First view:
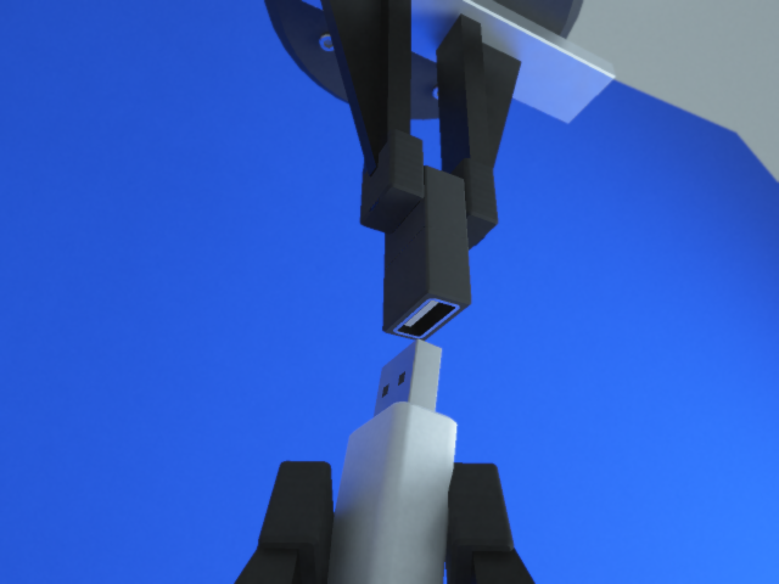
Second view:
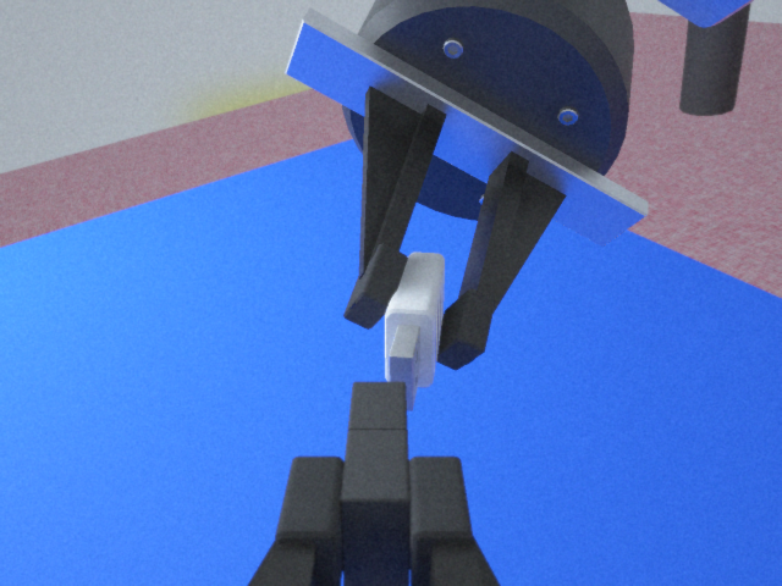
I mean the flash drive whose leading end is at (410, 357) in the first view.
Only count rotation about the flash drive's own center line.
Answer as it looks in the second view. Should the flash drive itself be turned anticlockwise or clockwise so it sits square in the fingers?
clockwise
